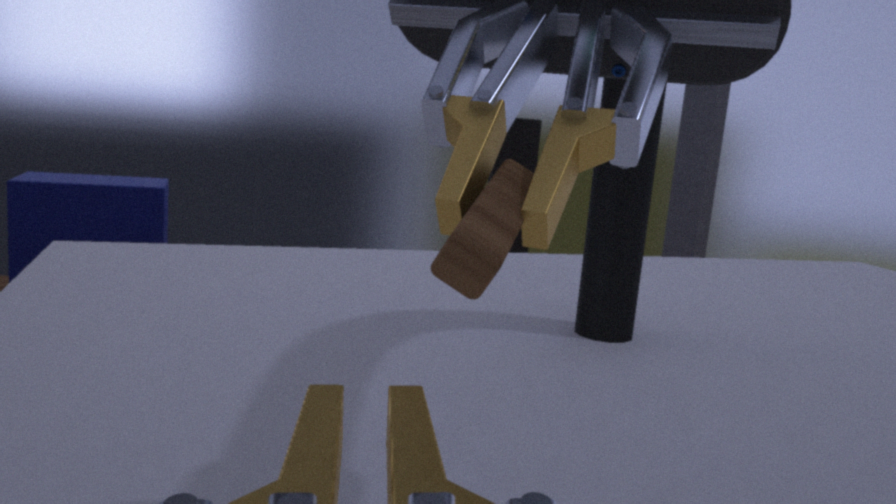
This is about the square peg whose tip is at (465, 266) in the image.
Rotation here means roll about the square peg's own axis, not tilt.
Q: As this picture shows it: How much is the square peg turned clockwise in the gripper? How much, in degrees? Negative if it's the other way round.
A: 29

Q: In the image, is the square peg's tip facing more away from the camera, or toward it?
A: toward
